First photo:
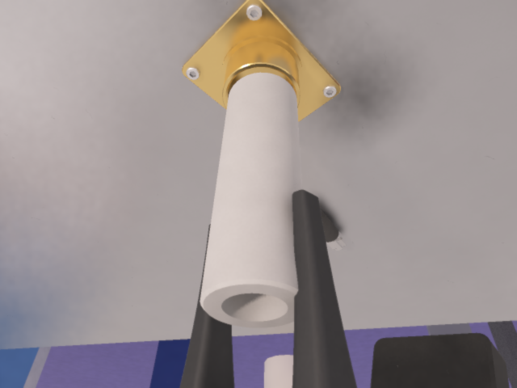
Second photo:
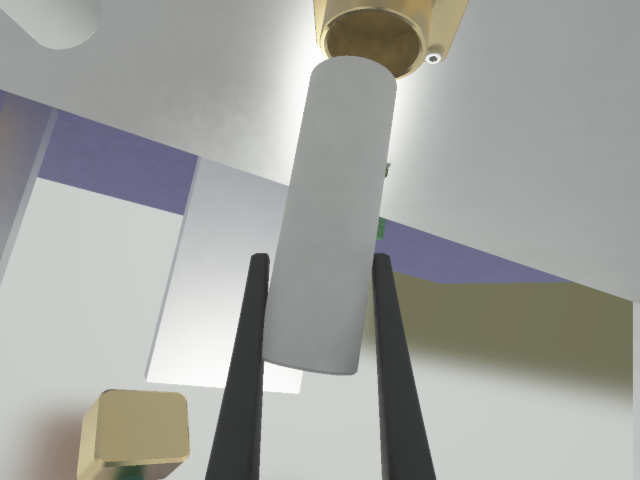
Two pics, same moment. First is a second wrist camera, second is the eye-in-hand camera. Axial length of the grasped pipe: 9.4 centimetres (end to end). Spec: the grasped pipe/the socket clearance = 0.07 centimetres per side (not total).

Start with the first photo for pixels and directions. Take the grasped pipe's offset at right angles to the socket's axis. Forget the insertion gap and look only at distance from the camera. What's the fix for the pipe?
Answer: Move it away from the camera.
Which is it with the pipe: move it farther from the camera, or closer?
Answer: Move it farther from the camera, 6 mm.
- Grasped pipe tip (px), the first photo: (262, 103)
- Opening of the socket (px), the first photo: (261, 98)
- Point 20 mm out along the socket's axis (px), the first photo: (259, 125)
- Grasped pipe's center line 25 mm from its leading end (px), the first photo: (261, 141)
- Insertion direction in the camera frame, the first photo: [0.03, -0.76, 0.65]
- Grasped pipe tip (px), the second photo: (353, 85)
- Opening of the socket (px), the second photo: (372, 50)
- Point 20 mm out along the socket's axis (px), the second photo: (363, 102)
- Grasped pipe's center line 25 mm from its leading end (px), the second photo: (342, 151)
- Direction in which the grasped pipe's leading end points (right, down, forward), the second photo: [0.16, -0.96, 0.21]
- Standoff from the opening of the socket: 12 mm
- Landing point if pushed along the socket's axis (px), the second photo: (358, 56)
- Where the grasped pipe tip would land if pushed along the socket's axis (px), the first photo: (263, 87)
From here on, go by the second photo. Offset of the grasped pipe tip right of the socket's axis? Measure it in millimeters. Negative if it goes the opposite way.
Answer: -5
